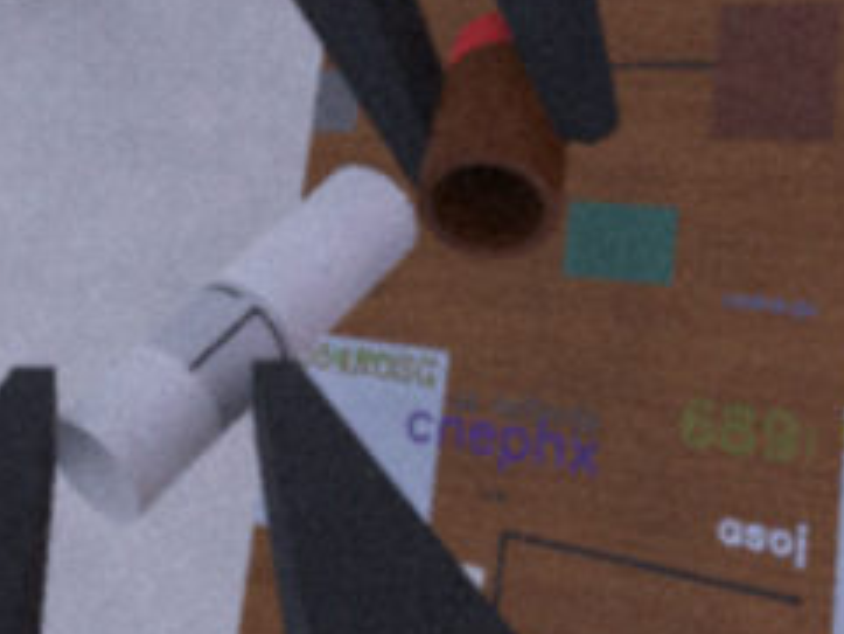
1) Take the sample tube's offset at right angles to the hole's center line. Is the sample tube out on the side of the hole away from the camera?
Yes

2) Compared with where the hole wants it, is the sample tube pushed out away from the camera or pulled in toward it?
Pushed out

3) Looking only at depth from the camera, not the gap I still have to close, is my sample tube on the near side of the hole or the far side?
It's on the far side.

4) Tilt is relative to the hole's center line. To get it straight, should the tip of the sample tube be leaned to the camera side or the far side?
Lean it 3° to the far side.

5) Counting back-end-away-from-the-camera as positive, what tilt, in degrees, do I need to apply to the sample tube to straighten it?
-3 degrees

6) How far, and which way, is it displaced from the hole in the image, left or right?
13.9 mm left

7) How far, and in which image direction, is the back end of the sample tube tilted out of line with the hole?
23° to the left

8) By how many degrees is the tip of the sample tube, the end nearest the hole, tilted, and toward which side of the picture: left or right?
23° to the right
